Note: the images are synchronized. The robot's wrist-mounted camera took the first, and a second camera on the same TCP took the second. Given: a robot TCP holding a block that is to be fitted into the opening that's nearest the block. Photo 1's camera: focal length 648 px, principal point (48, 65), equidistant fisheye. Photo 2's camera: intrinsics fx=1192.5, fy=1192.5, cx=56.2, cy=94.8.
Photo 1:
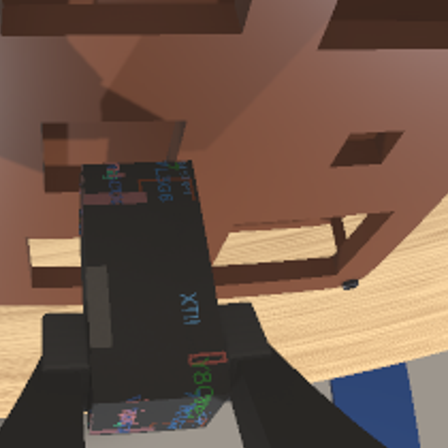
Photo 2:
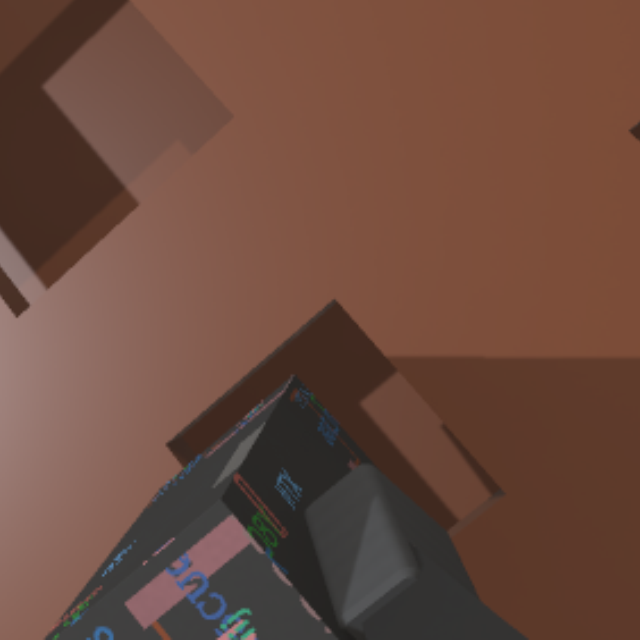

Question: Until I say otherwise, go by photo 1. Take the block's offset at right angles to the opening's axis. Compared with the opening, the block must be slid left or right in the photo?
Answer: Left
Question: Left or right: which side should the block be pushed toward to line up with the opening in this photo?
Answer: left
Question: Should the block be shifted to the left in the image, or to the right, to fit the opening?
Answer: It should be shifted to the left.
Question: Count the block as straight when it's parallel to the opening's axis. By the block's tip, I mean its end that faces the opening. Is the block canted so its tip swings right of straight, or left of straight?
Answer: Left
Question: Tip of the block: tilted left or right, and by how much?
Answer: Left by 2°
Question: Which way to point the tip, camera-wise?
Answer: Toward the camera.
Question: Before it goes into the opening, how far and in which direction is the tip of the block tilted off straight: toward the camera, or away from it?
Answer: 7° away from the camera
